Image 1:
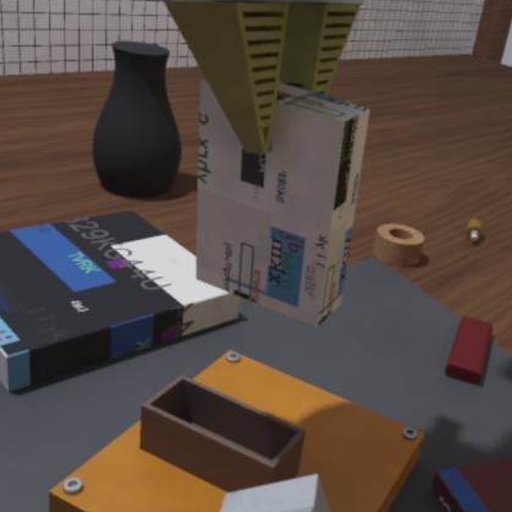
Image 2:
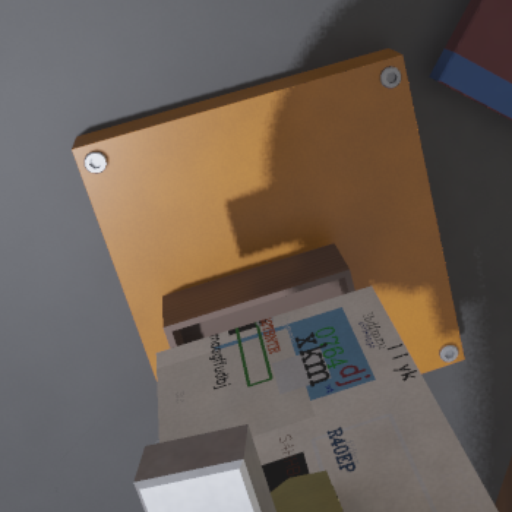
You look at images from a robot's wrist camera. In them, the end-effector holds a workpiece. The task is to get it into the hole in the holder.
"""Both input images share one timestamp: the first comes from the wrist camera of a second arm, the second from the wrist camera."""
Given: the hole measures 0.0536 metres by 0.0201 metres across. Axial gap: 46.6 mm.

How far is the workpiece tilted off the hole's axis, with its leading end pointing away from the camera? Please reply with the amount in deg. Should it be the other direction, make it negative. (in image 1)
+3.3

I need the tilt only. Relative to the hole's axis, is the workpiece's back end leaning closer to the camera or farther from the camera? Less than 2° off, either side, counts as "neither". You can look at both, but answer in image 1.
Closer
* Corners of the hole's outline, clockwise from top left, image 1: [149, 404], [182, 378], [298, 431], [271, 462]
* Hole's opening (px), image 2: [268, 332]
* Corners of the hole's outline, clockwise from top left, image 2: [171, 331], [345, 277], [359, 333], [191, 387]
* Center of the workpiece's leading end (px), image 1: [268, 291]
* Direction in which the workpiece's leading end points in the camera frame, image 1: [-0.15, 0.86, 0.49]
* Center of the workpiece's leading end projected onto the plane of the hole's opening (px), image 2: [251, 271]

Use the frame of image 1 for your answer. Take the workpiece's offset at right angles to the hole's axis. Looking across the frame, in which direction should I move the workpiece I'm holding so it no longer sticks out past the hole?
To the left.

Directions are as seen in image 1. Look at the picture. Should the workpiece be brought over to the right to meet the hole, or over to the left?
left

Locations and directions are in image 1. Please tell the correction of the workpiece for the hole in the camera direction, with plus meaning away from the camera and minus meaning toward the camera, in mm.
-17.9 mm

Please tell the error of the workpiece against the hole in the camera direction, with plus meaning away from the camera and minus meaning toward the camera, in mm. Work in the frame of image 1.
+17.9 mm
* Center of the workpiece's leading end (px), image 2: [274, 350]

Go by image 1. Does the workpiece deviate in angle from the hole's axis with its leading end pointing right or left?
Right
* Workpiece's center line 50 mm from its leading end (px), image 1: [278, 168]
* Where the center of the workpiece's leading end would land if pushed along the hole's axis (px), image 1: [255, 391]

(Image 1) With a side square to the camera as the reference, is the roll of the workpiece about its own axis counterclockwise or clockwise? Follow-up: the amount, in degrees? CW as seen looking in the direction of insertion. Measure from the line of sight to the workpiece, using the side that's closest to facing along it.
Clockwise, 29.1°
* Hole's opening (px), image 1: [224, 417]

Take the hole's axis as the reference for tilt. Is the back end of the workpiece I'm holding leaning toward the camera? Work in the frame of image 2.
No.

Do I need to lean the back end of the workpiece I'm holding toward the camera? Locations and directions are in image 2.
Yes.
